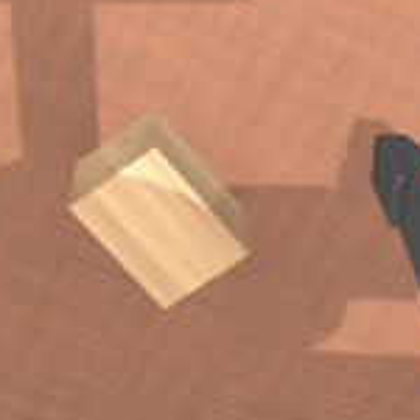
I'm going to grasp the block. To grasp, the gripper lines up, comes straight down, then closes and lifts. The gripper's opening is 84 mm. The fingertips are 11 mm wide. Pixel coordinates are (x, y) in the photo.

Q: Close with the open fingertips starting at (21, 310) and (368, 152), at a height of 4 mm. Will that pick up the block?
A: Yes.
